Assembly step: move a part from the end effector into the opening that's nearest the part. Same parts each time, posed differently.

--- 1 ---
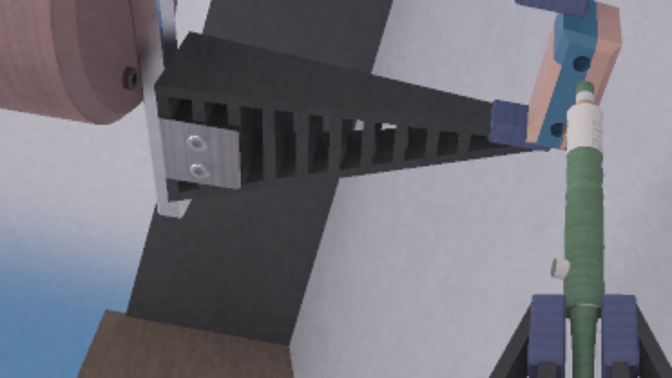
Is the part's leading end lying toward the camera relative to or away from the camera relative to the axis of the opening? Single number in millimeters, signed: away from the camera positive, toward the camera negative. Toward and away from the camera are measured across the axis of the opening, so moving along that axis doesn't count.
2
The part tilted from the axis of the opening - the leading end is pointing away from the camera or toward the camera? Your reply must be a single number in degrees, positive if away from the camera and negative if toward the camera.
-17

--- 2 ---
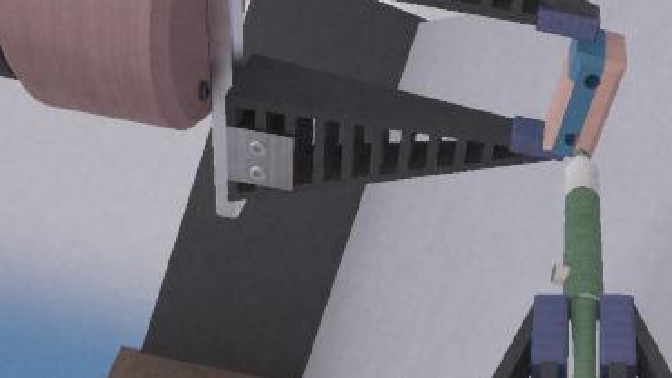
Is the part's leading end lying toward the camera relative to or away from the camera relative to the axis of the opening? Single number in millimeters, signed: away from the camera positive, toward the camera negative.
5
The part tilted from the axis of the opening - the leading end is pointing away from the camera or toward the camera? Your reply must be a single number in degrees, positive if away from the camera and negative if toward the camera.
2
